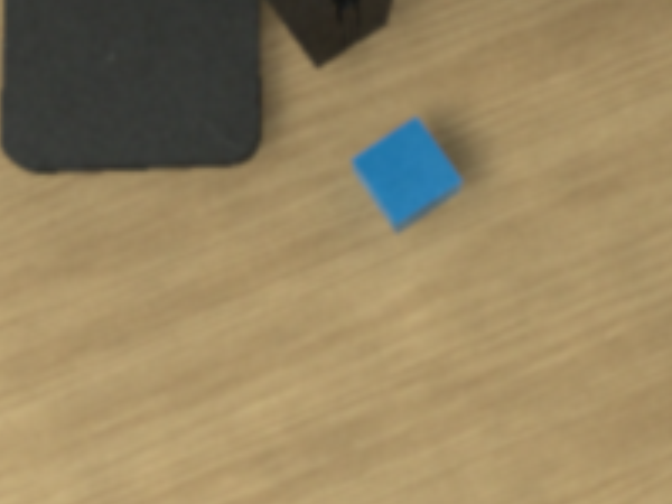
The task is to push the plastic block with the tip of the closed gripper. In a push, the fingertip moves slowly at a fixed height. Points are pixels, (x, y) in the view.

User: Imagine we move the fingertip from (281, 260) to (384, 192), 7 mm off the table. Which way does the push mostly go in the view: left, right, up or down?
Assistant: right

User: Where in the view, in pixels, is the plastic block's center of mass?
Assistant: (406, 176)

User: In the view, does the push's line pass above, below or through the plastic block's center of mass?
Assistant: Through it

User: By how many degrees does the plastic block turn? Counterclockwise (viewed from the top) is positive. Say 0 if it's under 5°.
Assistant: 0
